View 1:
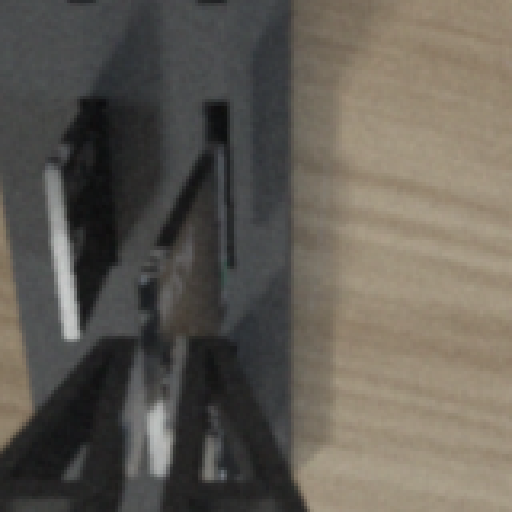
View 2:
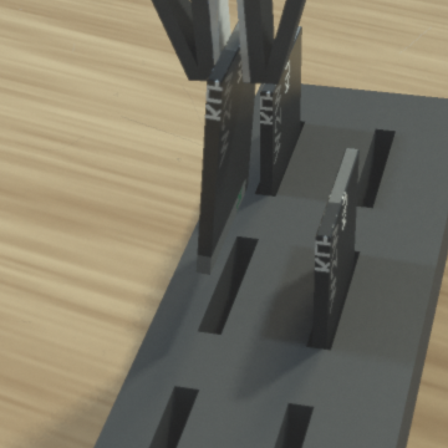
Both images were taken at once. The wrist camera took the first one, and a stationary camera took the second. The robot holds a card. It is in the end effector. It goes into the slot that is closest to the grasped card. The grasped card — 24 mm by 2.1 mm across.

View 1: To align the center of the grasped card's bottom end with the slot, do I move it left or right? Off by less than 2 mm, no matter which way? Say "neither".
neither
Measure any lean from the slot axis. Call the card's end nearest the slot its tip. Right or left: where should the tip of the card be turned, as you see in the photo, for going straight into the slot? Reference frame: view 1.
left
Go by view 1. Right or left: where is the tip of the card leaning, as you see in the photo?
right
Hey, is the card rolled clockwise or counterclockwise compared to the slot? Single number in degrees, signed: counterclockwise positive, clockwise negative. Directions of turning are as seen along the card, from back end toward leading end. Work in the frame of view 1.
0
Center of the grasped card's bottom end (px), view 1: (217, 227)
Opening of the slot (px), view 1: (218, 188)
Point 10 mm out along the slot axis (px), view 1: (209, 224)
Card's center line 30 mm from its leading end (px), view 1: (158, 371)
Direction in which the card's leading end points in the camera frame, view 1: [0.14, -0.46, 0.88]
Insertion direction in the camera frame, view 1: [0.07, -0.46, 0.89]
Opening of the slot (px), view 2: (229, 283)
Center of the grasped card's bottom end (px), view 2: (222, 229)
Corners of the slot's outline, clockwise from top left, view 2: (236, 236), (259, 238), (221, 334), (197, 331)
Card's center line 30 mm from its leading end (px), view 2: (235, 52)
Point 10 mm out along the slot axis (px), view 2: (228, 229)
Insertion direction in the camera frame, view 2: [0.03, 0.80, 0.60]
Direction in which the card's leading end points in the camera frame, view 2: [-0.04, 0.79, 0.61]
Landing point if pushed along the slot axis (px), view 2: (223, 280)
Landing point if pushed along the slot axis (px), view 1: (226, 192)
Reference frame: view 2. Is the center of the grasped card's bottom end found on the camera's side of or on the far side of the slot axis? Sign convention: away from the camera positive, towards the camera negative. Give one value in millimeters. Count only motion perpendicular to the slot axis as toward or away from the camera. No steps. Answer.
1
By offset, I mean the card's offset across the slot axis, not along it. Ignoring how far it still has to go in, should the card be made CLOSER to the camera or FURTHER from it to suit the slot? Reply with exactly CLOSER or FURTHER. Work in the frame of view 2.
CLOSER
